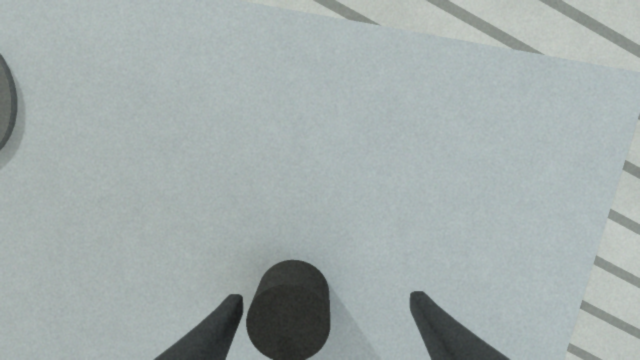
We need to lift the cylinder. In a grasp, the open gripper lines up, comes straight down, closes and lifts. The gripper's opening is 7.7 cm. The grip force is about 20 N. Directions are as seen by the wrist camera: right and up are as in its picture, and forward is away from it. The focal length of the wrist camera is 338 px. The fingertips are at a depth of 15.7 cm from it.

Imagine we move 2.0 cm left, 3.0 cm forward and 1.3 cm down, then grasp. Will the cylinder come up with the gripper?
Yes.

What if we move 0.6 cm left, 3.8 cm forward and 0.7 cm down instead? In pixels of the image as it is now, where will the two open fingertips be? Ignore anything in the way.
[248, 291] and [381, 289]
